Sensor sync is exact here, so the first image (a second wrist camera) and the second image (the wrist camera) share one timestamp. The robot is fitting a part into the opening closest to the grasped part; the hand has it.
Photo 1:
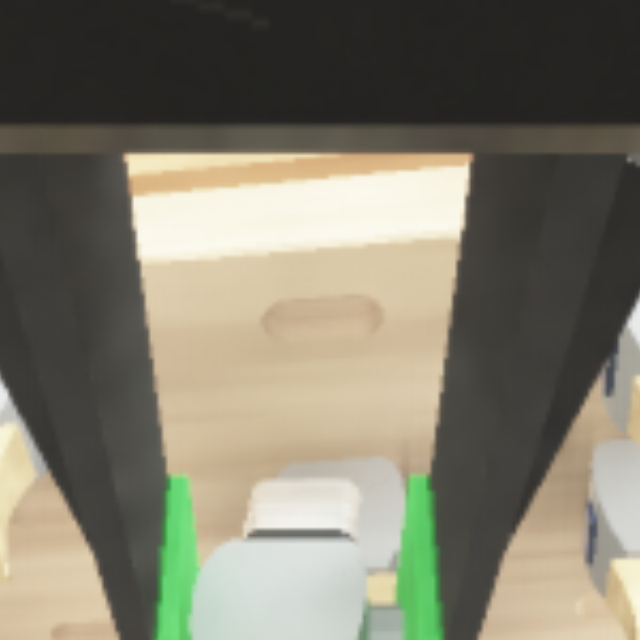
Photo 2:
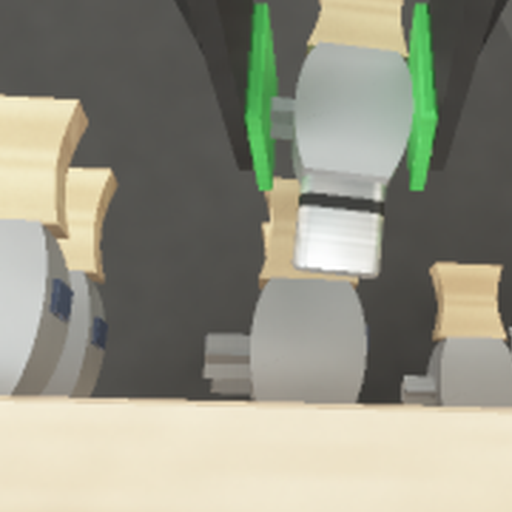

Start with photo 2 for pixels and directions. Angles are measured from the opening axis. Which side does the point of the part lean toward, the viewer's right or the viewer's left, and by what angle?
The viewer's left, 4.4°
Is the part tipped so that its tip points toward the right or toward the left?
Its tip points toward the left.
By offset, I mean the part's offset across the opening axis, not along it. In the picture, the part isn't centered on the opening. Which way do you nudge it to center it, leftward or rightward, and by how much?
Leftward, 2.0 mm
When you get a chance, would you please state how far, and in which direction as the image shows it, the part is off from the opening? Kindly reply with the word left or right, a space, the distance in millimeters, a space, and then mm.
right 2.0 mm
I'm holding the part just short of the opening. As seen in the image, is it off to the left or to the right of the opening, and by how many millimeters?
To the right, 2.0 mm
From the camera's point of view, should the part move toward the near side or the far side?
Toward the near side.
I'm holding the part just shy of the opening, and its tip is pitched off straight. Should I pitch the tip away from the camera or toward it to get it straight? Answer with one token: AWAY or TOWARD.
TOWARD
